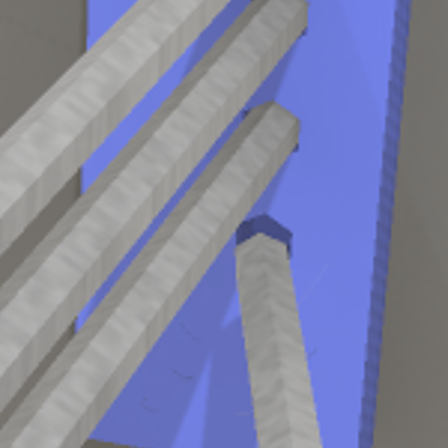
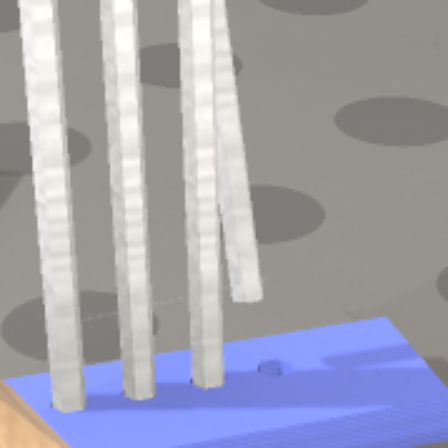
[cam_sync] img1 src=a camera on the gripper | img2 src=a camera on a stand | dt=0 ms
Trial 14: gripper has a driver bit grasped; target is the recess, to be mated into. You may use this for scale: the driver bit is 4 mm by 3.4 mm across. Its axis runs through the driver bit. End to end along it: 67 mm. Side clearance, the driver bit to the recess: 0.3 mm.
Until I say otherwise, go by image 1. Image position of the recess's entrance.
(263, 243)
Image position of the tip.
(260, 258)
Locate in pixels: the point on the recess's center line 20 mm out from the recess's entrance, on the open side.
(185, 358)
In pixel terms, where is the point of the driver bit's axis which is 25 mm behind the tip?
(286, 423)
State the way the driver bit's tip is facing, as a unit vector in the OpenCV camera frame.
[0.00, -0.39, 0.92]
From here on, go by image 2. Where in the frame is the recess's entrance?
(274, 367)
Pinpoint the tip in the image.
(248, 301)
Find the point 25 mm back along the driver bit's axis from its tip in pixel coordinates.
(219, 81)
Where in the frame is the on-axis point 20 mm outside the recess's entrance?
(273, 212)
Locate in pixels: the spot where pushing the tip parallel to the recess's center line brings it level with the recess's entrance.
(249, 364)
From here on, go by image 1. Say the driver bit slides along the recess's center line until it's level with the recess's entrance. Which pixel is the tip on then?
(290, 213)
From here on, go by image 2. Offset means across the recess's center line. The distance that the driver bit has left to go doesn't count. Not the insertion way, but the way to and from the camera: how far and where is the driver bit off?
1 mm too far from the camera
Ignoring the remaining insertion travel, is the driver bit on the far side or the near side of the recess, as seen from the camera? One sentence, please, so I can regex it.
It is on the far side.
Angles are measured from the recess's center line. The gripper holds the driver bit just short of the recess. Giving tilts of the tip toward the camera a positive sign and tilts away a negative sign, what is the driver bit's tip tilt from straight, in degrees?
+17°
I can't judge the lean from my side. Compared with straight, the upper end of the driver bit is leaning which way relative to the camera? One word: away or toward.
away
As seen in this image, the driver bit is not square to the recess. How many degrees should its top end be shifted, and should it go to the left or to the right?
7 degrees, to the right
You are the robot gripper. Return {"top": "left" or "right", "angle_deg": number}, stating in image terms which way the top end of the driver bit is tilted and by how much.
{"top": "left", "angle_deg": 7}
